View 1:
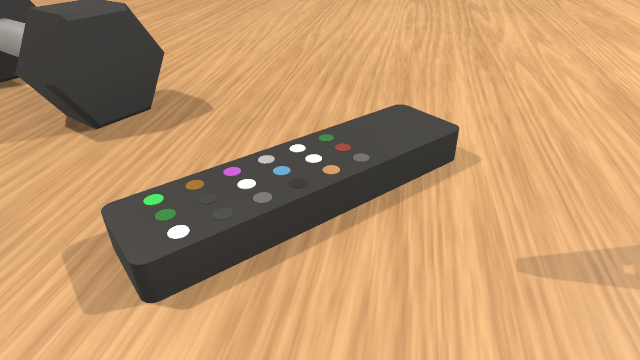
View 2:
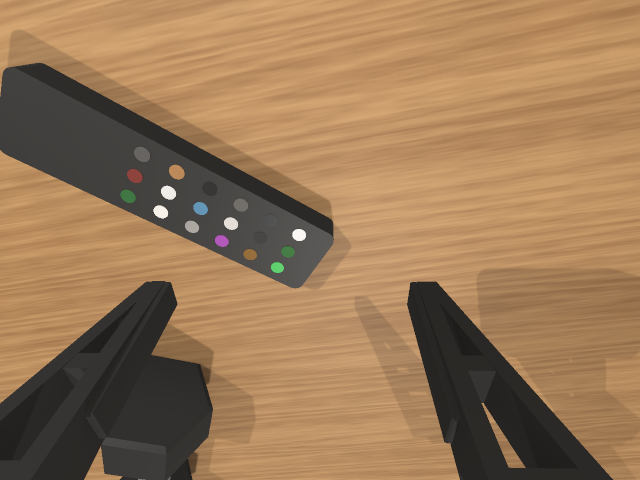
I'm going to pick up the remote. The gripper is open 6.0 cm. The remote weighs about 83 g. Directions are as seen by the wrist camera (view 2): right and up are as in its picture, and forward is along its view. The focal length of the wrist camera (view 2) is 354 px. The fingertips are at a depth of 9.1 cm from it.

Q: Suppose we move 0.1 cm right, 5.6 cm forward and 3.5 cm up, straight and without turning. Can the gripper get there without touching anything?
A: Yes.

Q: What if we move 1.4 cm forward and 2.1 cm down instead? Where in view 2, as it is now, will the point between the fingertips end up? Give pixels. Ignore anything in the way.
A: (294, 356)

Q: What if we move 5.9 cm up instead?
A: (290, 63)
